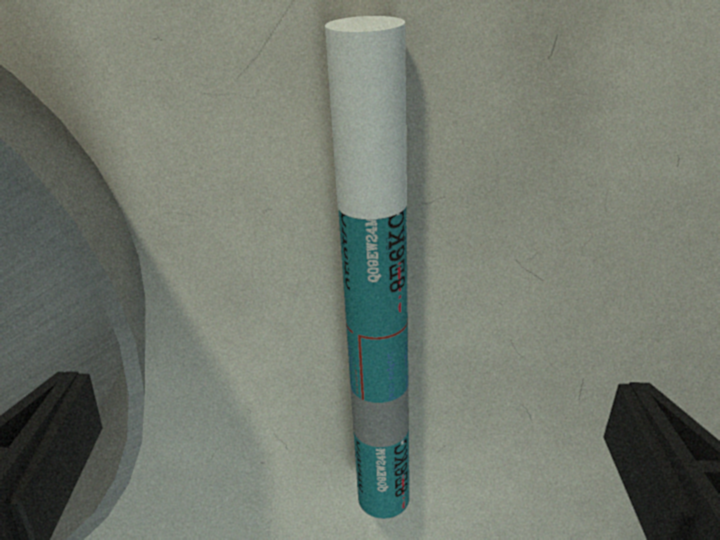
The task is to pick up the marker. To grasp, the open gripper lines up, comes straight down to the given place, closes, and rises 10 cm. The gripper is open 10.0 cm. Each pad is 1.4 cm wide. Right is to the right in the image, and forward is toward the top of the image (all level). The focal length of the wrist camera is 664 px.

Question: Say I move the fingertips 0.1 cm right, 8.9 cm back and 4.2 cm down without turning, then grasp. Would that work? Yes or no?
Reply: No

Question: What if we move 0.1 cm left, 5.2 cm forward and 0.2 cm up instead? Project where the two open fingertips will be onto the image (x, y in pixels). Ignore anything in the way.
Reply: (17, 147) and (672, 161)

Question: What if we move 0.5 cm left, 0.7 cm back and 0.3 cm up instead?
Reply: (75, 437) and (583, 447)

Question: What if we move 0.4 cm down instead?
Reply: (103, 388) and (603, 397)

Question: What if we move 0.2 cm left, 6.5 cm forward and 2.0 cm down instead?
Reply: (48, 31) and (634, 44)
